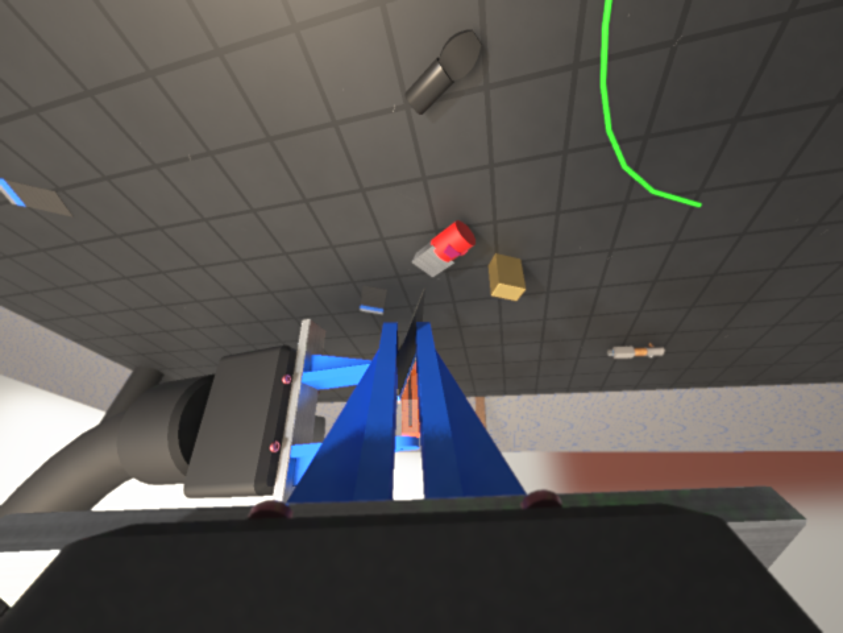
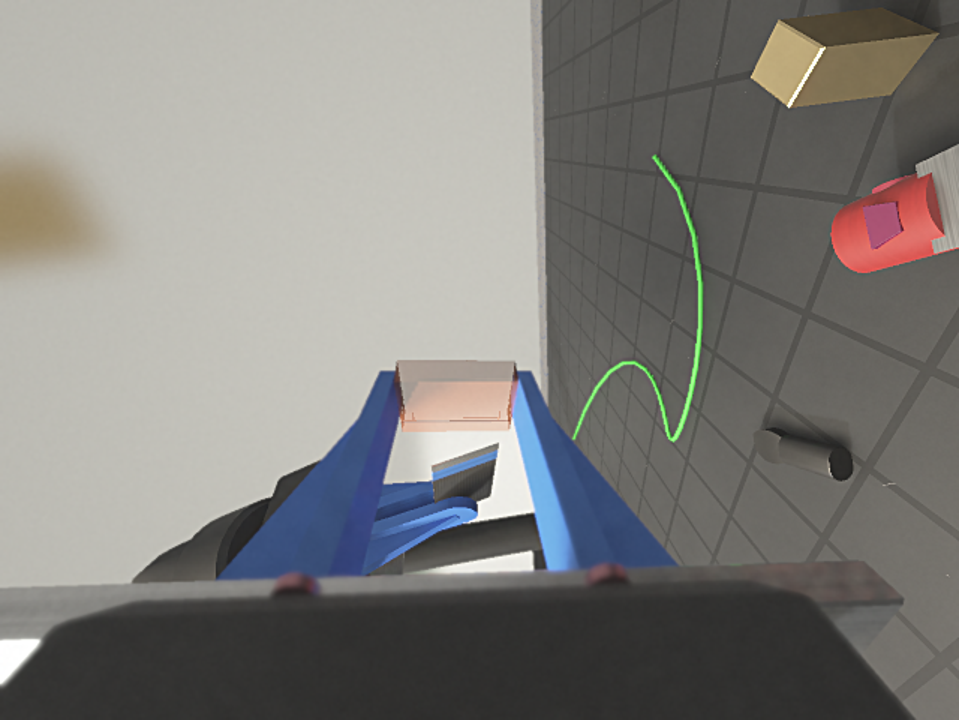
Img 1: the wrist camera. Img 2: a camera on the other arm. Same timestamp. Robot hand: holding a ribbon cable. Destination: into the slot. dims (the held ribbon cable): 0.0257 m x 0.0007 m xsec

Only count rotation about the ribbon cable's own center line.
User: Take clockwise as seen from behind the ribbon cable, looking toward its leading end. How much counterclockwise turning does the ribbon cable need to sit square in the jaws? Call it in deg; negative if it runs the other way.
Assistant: +20

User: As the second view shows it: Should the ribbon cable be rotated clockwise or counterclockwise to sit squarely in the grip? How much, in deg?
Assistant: clockwise, 20 degrees

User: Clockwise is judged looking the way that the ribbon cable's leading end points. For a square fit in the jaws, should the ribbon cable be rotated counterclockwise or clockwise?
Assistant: counterclockwise
